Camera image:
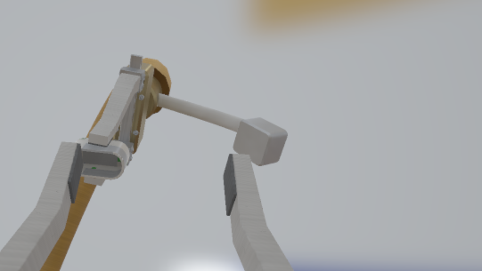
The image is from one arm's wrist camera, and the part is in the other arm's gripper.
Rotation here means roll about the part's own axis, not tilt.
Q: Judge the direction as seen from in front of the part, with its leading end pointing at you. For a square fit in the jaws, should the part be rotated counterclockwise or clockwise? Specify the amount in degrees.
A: clockwise, 5 deg

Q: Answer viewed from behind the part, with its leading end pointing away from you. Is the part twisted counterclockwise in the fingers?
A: no

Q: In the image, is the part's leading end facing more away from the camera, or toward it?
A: toward

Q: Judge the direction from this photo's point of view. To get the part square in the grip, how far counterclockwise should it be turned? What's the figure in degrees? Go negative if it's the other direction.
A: -5

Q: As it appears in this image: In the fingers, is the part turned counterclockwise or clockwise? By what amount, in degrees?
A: counterclockwise, 5 deg
